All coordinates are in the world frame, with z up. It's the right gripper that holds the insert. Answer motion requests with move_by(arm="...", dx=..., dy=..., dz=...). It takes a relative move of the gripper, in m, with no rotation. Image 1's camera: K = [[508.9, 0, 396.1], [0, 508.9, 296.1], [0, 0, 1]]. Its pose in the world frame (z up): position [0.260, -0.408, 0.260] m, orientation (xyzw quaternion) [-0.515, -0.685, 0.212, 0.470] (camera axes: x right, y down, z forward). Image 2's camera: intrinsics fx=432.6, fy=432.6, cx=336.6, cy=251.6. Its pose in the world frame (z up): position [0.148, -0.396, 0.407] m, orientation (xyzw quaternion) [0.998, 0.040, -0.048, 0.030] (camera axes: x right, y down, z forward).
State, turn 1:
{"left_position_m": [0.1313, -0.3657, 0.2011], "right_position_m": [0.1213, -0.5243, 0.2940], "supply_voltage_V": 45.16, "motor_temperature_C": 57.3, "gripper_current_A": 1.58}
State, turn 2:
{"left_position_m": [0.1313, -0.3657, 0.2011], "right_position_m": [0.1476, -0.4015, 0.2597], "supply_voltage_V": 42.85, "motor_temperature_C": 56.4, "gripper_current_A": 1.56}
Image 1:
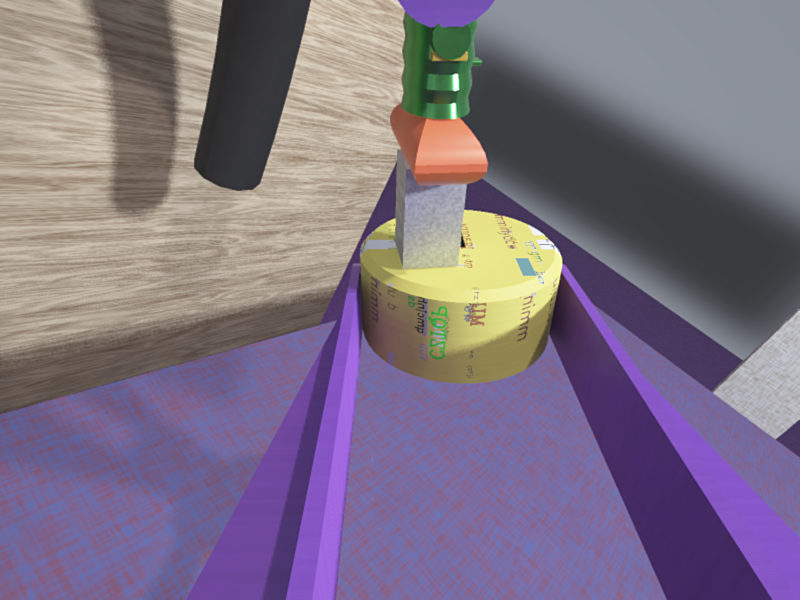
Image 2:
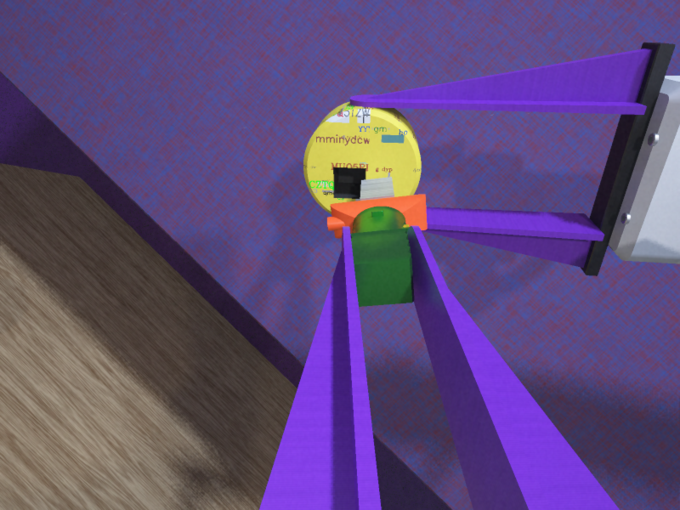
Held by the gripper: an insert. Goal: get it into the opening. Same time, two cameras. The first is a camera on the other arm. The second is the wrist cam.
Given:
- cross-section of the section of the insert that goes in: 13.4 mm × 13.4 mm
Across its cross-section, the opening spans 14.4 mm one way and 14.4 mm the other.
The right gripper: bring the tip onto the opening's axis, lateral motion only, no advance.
move_by(arm="right", dx=-0.0129, dy=0.0028, dz=0.0015)
